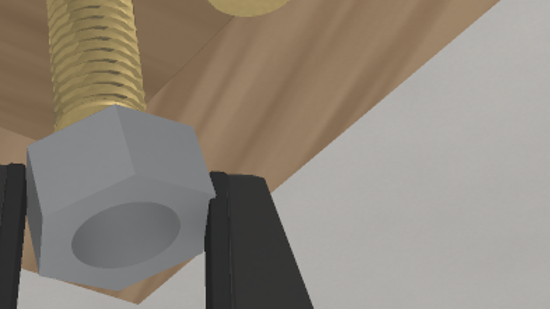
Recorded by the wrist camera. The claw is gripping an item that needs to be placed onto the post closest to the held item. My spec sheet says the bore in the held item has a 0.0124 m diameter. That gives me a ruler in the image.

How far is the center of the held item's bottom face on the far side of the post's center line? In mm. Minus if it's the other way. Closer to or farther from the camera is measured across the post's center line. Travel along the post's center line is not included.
-5

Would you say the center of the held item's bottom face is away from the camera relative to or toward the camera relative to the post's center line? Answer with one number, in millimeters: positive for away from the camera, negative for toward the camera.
-5

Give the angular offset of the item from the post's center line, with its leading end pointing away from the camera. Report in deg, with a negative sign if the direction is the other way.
-1

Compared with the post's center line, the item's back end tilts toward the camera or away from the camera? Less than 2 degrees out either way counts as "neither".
neither

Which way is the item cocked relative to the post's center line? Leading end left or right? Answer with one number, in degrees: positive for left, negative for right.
8

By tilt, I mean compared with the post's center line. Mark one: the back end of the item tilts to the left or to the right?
right

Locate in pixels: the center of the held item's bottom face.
(107, 164)

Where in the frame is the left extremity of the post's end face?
(55, 138)

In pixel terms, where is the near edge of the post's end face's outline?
(98, 103)

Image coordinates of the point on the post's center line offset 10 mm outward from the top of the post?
(107, 198)

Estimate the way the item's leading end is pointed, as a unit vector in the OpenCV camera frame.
[-0.21, -0.72, 0.66]

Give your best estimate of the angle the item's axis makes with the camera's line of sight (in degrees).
53 degrees

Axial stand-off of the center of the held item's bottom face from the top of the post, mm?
9 mm

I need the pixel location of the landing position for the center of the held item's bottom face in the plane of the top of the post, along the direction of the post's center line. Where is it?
(101, 107)

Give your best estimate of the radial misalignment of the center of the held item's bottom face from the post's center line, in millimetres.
5 mm
